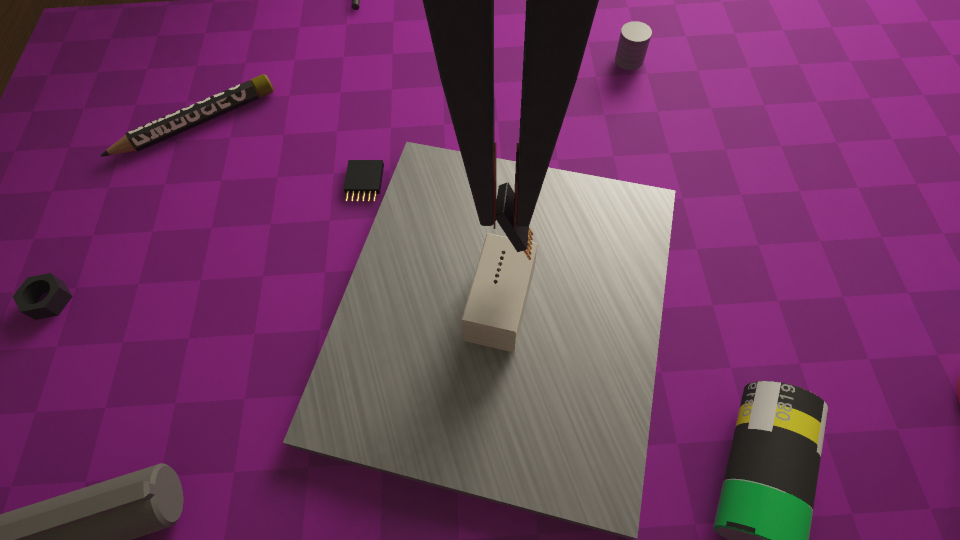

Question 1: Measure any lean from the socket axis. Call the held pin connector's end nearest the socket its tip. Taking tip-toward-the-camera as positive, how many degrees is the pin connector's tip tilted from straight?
18 degrees
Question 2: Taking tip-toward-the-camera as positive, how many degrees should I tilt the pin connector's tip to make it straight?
-18 degrees
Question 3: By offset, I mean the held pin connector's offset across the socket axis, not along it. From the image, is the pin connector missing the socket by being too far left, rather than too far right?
No
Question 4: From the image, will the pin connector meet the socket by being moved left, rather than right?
Yes
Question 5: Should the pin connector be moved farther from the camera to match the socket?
No
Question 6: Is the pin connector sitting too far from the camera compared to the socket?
Yes
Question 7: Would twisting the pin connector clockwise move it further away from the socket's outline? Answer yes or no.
No
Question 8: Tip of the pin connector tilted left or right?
Right
